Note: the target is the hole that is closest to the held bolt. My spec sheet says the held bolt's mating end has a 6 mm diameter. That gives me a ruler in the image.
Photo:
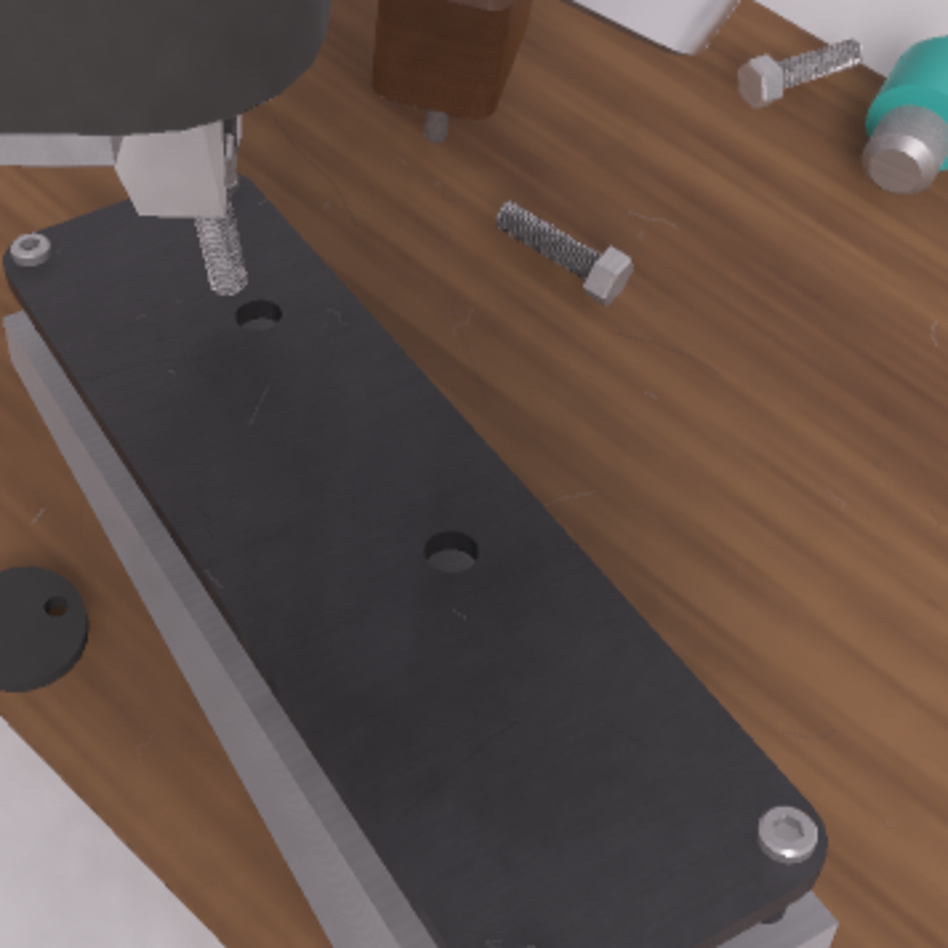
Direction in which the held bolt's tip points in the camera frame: [0.11, 0.62, 0.78]
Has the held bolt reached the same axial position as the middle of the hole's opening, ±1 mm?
No
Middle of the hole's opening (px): (258, 315)
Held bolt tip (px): (229, 283)
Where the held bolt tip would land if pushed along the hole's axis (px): (232, 314)
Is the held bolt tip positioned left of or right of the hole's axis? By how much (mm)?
Left, 4 mm
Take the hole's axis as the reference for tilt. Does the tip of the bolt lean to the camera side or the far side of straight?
It leans to the far side, by 5°.
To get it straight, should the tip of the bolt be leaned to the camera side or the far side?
Lean it 5° to the camera side.
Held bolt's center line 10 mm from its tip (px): (218, 236)
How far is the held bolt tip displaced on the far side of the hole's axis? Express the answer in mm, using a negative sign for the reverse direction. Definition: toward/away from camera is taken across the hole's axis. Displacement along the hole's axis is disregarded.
1
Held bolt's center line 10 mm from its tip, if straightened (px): (222, 232)
